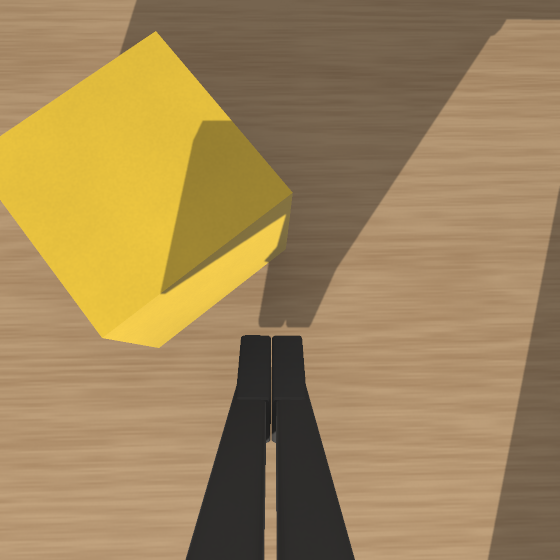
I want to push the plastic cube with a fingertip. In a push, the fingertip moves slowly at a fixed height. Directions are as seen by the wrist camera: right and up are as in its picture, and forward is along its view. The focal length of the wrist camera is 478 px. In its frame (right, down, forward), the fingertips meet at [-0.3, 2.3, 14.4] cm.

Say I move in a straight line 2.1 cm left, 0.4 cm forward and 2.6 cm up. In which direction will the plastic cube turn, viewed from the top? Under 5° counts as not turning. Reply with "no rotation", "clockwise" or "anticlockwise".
no rotation
